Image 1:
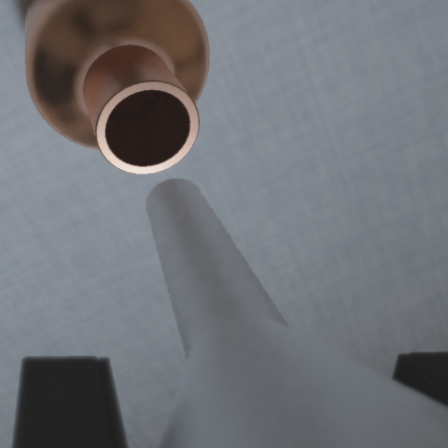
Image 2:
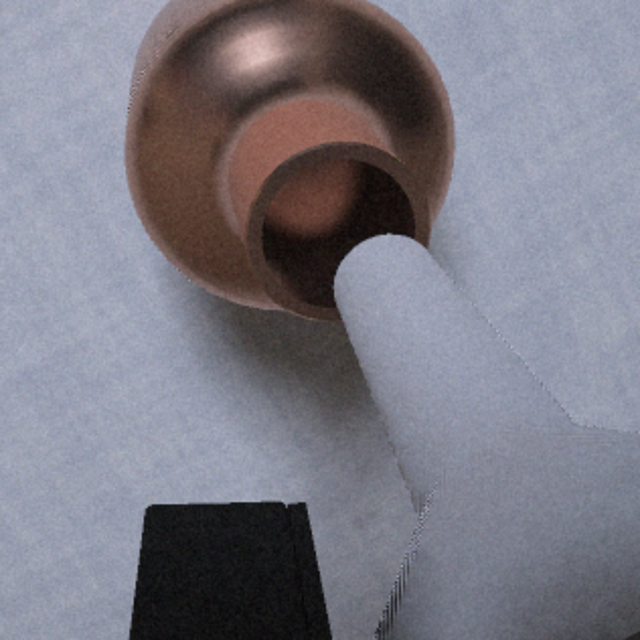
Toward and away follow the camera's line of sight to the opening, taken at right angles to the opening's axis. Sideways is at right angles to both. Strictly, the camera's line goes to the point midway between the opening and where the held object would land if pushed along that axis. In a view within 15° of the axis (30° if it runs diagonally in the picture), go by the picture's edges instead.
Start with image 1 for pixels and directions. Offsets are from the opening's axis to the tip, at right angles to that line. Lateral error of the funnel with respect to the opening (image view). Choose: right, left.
Left
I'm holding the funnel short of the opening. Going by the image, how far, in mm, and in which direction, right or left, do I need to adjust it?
2 mm, right
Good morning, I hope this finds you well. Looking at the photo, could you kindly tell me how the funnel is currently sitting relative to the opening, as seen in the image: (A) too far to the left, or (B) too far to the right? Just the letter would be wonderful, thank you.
A
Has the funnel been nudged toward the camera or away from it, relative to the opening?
Away from it
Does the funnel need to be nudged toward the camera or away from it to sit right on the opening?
Toward it
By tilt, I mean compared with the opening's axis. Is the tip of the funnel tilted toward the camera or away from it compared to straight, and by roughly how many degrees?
Away from the camera, 4°
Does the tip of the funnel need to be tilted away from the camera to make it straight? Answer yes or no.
no
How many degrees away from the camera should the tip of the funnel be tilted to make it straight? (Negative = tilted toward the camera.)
-4°
